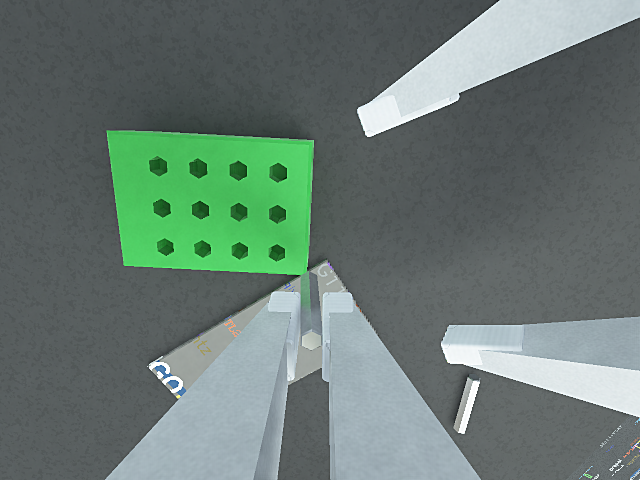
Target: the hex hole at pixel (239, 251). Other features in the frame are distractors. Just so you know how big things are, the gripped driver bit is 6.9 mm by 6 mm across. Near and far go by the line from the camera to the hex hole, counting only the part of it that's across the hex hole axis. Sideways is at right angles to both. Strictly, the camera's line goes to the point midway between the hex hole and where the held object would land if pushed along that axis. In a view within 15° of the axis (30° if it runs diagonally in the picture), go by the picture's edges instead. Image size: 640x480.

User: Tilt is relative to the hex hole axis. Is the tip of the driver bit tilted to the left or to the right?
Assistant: The tip is tilted to the left.

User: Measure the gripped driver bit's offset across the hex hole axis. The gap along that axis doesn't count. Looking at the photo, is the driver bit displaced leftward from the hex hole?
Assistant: No

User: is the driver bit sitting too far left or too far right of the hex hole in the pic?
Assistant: too far right

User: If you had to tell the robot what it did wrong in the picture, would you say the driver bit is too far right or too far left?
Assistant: I'd say it's too far right.

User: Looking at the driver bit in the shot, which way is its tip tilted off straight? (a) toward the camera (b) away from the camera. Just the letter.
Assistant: a

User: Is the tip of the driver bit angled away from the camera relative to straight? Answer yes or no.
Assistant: no
